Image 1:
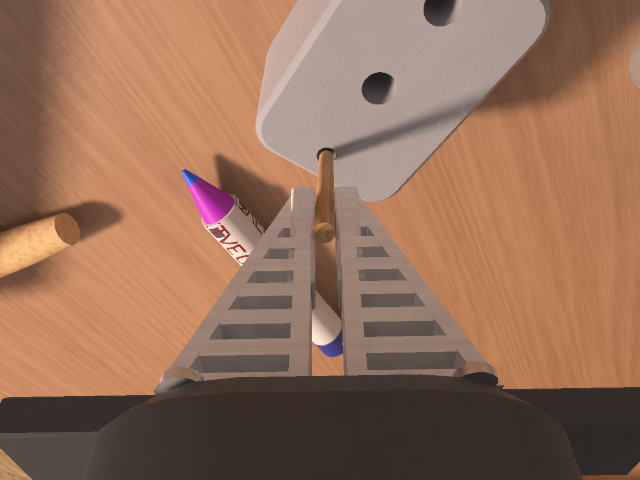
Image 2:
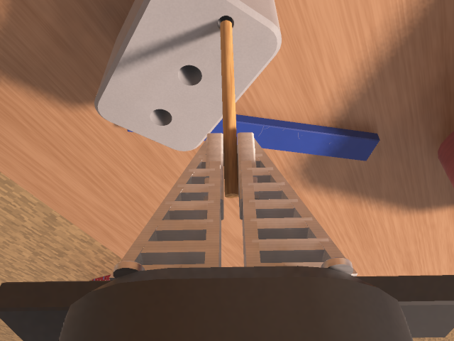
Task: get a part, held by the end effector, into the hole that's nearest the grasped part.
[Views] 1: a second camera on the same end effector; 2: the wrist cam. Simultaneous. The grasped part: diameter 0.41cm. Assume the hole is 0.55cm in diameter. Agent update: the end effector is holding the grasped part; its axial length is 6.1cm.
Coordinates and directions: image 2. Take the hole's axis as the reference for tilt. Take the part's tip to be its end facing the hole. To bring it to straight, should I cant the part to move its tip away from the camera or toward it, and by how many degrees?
Tip away from the camera, 20°
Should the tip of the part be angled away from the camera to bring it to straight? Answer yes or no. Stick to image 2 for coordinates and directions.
yes
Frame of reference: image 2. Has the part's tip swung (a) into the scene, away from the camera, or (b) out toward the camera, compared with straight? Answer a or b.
b
